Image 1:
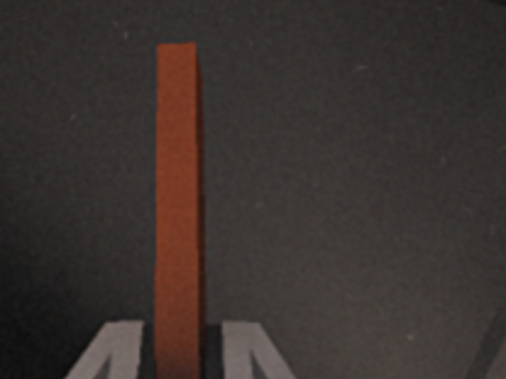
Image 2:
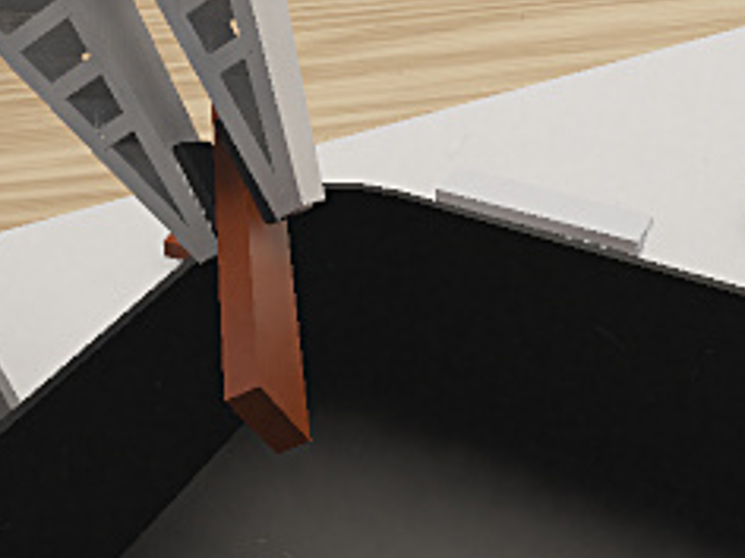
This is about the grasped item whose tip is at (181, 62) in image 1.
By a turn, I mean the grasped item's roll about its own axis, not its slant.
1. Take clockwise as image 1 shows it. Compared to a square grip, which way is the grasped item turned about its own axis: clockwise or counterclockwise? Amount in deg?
counterclockwise, 5°
